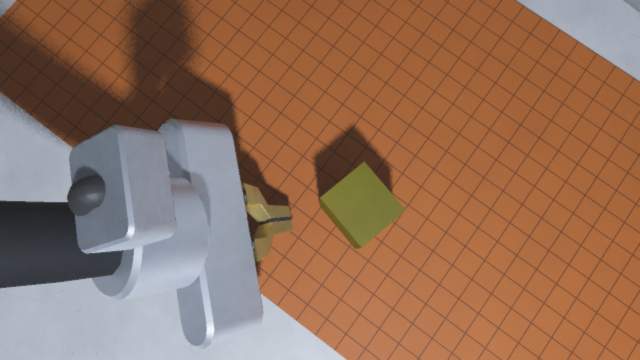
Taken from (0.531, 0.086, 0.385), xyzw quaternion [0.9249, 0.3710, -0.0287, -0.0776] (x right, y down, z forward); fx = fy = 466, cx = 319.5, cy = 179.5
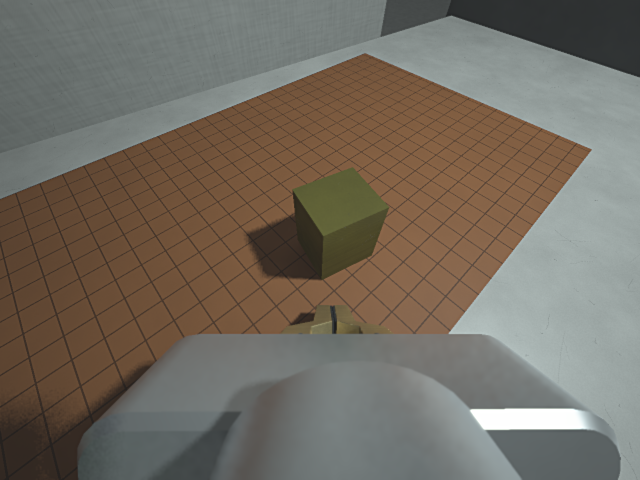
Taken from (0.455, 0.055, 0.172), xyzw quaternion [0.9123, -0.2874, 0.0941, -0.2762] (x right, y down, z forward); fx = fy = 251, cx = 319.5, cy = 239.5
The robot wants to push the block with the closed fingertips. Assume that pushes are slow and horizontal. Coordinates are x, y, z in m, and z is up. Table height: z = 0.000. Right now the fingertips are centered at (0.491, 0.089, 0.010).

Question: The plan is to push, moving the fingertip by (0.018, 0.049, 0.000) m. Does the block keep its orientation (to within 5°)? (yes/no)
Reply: no

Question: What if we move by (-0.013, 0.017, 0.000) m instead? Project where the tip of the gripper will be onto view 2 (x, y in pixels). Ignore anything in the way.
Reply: (301, 306)

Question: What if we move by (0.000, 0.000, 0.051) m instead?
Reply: (337, 283)

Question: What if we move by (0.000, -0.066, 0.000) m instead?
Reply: (406, 419)
